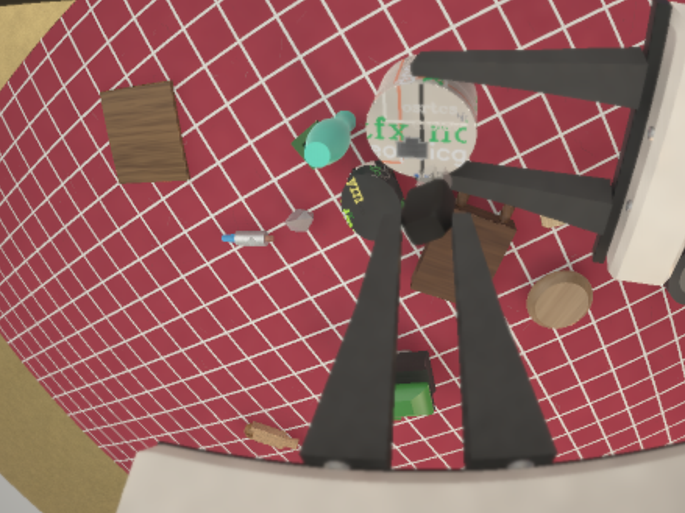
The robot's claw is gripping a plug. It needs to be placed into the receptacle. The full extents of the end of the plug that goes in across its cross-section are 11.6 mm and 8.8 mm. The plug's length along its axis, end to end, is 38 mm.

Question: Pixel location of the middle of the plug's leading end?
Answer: (435, 177)
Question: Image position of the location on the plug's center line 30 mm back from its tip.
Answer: (426, 218)
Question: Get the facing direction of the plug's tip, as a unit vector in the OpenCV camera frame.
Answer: [0.15, -0.47, 0.87]
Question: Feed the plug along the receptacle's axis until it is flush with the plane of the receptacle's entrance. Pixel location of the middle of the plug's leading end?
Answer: (437, 159)
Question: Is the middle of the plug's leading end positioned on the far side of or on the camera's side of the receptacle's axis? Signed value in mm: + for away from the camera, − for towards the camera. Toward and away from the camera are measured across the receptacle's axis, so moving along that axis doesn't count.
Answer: 2
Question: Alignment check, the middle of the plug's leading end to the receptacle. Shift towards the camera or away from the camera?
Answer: Towards
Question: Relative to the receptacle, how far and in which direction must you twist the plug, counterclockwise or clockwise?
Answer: Twist it 27° clockwise.
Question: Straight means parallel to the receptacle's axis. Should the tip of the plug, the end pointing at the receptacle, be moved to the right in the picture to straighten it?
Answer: No
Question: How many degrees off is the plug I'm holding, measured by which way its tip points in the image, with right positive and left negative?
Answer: 2°
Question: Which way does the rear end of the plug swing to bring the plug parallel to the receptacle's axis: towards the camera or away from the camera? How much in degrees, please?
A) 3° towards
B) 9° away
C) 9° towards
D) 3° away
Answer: B
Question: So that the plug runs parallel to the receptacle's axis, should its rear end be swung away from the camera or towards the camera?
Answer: Away
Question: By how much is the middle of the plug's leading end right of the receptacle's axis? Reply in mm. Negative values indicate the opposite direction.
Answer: 11
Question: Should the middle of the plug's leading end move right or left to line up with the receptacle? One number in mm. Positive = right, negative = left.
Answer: -11
